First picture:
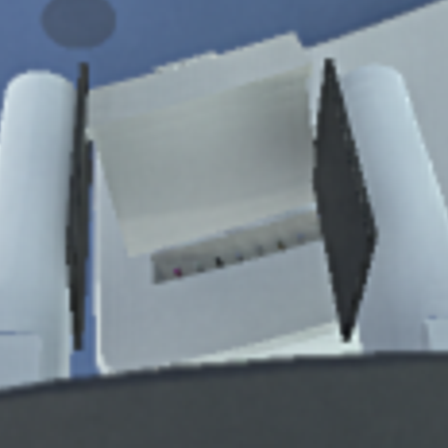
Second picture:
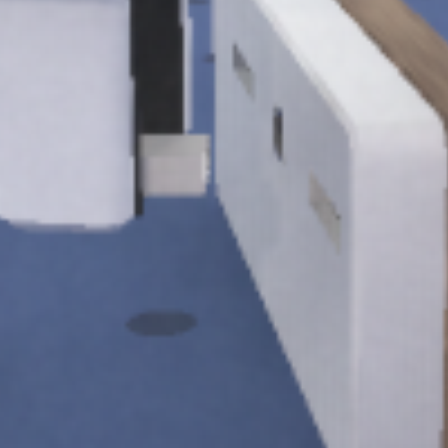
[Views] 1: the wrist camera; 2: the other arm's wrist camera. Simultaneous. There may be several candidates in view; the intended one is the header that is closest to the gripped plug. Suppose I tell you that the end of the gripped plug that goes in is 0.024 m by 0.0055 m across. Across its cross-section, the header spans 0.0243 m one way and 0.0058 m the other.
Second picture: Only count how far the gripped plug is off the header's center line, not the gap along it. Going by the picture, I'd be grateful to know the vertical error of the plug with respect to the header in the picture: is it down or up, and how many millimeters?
Up, 7.8 mm
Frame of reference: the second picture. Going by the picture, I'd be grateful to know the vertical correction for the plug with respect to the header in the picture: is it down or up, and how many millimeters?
Down, 7.8 mm
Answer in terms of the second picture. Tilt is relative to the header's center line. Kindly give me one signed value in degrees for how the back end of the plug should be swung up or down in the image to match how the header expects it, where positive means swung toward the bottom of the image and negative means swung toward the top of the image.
+2.7°
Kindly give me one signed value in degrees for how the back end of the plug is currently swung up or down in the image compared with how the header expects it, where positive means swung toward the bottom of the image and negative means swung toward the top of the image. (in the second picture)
-2.7°
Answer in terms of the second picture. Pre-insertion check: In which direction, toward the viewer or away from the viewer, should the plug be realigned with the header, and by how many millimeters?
Away from the viewer, 0.9 mm
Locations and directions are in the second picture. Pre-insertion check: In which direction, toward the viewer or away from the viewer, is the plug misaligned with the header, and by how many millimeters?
Toward the viewer, 0.9 mm
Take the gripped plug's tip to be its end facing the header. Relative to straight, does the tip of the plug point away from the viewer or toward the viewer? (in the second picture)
toward
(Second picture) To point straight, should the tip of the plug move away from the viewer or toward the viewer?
away
